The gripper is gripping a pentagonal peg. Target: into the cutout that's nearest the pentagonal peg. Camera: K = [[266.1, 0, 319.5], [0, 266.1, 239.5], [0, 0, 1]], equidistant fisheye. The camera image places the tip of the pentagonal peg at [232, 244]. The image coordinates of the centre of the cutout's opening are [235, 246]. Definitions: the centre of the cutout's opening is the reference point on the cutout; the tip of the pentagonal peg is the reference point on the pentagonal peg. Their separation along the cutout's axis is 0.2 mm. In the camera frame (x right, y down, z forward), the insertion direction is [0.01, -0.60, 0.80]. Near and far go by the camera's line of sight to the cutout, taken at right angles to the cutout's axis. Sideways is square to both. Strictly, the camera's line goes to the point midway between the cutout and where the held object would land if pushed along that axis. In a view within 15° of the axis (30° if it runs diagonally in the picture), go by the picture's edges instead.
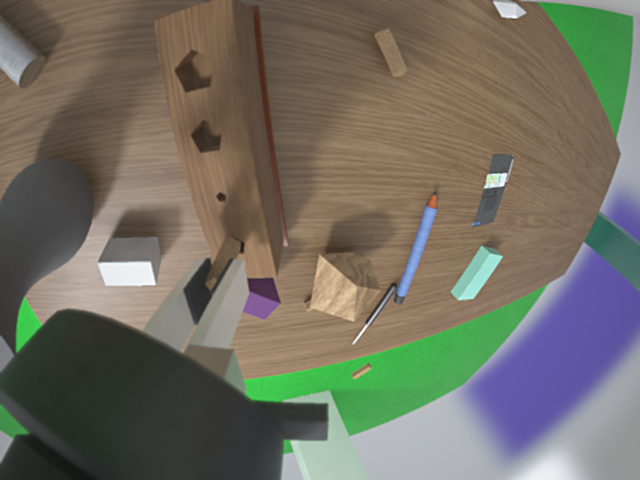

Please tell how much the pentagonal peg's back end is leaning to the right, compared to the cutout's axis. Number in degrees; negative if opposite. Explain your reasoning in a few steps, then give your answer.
Leading end at [232, 244]
20 mm back along its center line: [222, 268]
If it were straight, that would be at [222, 268]
The difference has a component of 0.3 px to the right
At about 1.97 px/mm, that's 0.3 / 1.97 = 0.2 mm
Its back end leans asin(0.2 / 20) = 1° that way, so its leading end points to the left
=> 1
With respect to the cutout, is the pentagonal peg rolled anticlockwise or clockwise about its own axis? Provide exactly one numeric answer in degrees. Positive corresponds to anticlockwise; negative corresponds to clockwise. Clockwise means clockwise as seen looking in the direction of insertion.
-3
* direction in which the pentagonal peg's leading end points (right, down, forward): [0.00, -0.60, 0.80]
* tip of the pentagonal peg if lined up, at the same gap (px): [235, 246]
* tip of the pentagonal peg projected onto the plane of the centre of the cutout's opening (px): [232, 243]
